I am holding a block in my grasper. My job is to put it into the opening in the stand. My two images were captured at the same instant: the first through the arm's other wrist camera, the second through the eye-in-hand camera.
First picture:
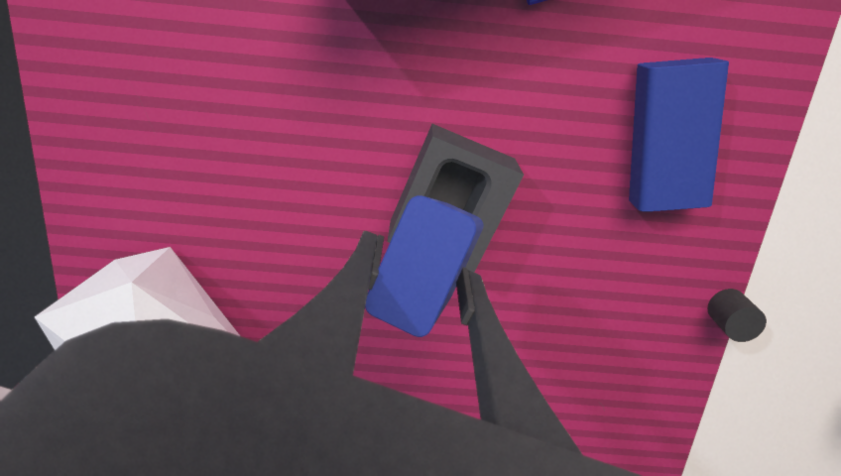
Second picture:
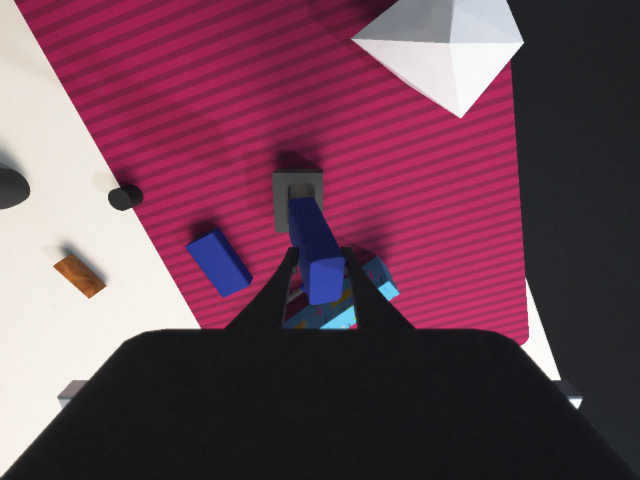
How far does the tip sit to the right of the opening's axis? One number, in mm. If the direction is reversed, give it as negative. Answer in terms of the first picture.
-4.8
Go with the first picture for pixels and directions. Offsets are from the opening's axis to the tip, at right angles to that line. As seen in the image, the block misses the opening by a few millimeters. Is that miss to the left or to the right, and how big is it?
To the left, 4.8 mm
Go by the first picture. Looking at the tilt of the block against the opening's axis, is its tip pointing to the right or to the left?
right
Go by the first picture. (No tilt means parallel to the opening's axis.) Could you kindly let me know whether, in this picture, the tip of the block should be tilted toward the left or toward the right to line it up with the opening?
The tip should be tilted toward the left.
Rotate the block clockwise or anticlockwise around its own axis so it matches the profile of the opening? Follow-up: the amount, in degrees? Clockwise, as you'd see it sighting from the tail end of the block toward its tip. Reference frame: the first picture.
0°
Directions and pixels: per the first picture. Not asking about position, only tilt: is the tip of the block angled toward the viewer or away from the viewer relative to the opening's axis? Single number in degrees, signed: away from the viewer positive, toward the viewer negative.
21
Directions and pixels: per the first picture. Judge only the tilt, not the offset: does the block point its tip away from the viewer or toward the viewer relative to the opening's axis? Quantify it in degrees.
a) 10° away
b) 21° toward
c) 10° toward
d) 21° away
d
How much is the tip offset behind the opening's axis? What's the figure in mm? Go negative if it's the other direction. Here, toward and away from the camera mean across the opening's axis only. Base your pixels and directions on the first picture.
0.2
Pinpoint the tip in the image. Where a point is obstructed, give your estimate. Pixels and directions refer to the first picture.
(443, 252)
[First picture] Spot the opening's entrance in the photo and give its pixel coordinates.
(451, 205)
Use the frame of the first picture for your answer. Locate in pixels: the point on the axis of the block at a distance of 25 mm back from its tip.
(435, 256)
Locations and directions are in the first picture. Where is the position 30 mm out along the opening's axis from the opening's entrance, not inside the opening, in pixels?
(454, 231)
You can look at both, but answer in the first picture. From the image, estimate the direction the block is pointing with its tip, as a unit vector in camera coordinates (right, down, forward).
[0.14, -0.03, 0.99]
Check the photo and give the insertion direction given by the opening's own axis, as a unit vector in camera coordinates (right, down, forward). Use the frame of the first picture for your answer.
[0.01, -0.39, 0.92]
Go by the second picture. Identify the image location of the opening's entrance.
(300, 205)
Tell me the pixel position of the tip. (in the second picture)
(301, 218)
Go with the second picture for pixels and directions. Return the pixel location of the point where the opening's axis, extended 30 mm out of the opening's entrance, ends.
(297, 214)
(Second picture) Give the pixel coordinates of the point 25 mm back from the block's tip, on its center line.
(310, 239)
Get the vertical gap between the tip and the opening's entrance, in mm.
48.1 mm
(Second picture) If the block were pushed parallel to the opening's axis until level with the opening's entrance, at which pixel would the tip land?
(305, 202)
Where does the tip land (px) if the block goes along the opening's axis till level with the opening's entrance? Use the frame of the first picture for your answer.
(440, 207)
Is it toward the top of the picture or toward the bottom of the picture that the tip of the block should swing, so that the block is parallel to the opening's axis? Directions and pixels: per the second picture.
down
